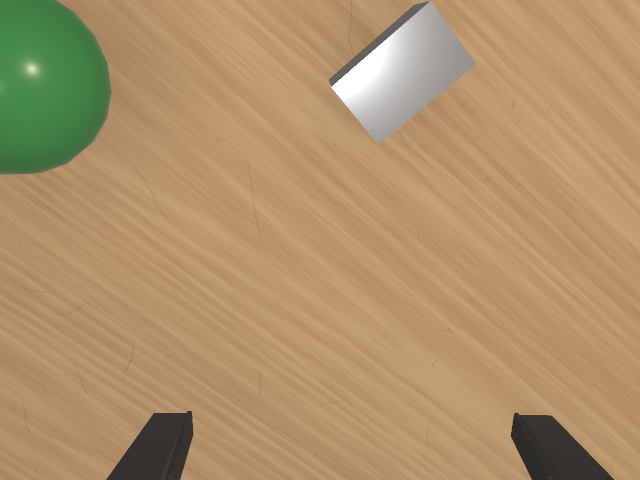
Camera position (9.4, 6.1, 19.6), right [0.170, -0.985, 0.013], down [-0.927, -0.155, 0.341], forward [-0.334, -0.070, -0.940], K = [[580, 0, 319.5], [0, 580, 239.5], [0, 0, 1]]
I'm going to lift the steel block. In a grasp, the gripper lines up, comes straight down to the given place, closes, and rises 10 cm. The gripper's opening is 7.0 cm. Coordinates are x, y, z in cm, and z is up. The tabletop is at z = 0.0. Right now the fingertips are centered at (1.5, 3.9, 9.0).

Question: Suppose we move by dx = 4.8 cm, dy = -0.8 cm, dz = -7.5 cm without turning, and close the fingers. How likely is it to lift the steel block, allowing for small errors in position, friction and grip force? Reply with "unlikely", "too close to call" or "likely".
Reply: unlikely

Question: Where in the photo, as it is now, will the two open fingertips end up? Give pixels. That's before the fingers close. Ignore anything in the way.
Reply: (278, 148) and (501, 151)
